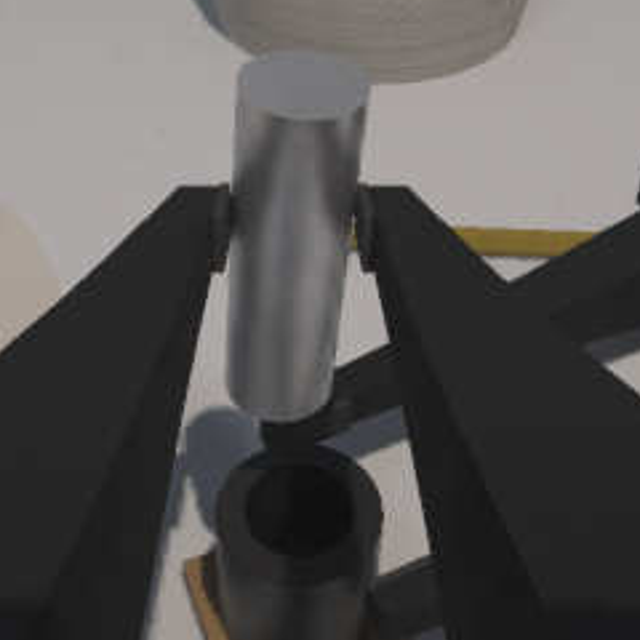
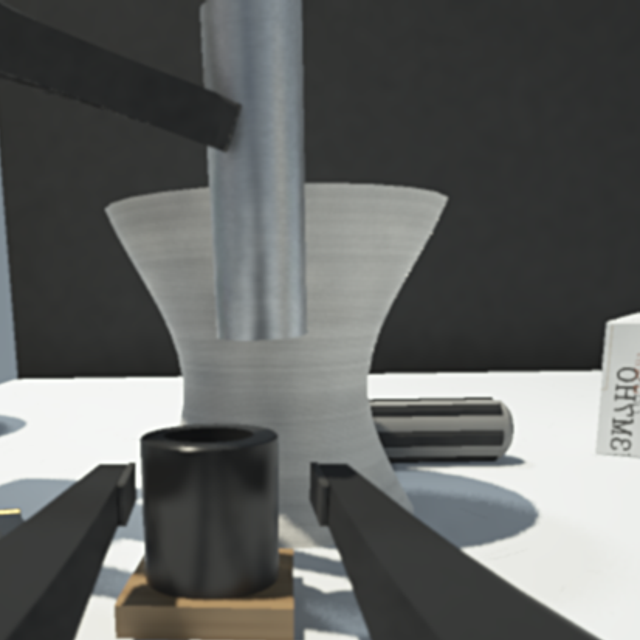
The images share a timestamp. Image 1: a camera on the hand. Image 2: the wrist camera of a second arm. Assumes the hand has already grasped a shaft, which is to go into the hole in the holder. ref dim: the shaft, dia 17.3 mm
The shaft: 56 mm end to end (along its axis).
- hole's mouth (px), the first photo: (298, 508)
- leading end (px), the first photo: (278, 380)
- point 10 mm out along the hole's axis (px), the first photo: (299, 470)
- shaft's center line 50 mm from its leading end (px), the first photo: (300, 121)
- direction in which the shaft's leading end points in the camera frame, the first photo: [-0.07, 0.80, 0.60]
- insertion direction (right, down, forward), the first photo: [0.00, 0.80, 0.60]
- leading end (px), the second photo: (261, 335)
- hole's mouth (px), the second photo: (208, 434)
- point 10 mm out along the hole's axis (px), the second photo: (207, 384)
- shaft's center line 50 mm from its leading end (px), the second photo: (252, 45)
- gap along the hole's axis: 19.5 mm
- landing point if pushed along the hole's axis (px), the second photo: (262, 434)
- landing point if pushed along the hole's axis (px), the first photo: (279, 457)
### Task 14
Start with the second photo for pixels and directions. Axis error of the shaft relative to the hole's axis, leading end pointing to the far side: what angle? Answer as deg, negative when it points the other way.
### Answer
3
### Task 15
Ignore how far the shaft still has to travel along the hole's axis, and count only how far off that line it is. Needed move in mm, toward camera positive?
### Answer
-1.5 mm
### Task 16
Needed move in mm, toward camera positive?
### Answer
-1.5 mm
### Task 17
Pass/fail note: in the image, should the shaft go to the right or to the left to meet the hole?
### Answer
To the left
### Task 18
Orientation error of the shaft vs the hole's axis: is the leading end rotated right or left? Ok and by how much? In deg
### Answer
right, 2 degrees
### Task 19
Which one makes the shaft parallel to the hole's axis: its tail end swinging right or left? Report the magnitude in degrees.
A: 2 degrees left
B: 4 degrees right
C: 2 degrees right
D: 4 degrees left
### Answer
C
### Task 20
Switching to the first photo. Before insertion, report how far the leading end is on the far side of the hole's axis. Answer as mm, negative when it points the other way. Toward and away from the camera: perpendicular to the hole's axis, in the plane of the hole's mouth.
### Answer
10.4
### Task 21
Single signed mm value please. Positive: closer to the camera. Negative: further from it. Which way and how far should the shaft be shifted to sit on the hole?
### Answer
10.4
